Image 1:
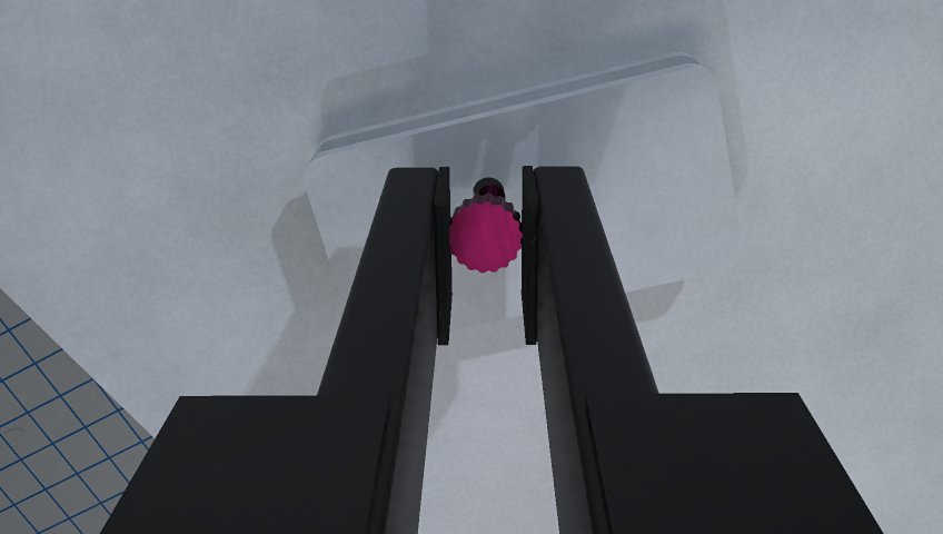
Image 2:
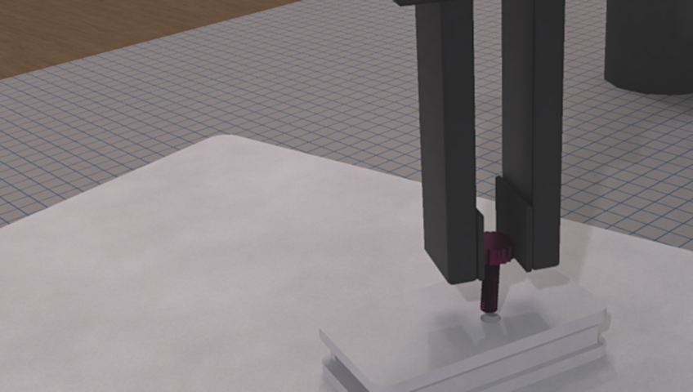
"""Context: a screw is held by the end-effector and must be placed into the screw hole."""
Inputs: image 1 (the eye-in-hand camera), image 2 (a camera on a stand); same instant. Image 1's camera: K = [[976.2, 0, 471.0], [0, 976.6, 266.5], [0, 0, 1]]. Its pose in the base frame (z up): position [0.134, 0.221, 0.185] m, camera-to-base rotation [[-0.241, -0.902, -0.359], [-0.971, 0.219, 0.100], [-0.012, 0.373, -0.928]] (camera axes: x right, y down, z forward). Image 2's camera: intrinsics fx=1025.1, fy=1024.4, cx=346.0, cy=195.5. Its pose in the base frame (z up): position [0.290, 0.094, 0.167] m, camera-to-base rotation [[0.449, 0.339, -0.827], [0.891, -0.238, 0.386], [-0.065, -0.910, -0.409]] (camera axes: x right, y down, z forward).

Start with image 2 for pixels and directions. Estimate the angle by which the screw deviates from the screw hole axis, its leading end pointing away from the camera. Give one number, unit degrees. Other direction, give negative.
-1
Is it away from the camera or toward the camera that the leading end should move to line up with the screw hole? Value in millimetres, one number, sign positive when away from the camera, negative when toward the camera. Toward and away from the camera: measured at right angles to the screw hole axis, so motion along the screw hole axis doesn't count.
0.3
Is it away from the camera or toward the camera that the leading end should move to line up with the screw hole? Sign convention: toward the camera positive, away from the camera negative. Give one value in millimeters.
-0.3
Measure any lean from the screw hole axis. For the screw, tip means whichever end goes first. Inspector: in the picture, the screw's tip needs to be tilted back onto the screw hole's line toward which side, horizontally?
Right
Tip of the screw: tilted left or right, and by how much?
Left by 3°
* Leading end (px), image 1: [491, 196]
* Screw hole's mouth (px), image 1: [488, 192]
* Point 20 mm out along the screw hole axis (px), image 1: [489, 229]
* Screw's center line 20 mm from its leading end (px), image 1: [485, 235]
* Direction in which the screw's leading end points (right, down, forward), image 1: [0.07, -0.37, 0.93]
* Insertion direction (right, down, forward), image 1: [0.01, -0.37, 0.93]
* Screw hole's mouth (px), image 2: [490, 317]
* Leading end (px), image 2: [488, 309]
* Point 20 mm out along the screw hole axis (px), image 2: [490, 254]
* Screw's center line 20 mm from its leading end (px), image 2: [492, 244]
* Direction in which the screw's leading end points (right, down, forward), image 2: [0.01, 0.92, 0.40]
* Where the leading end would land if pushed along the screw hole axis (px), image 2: [488, 318]
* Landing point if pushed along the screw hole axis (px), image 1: [491, 191]
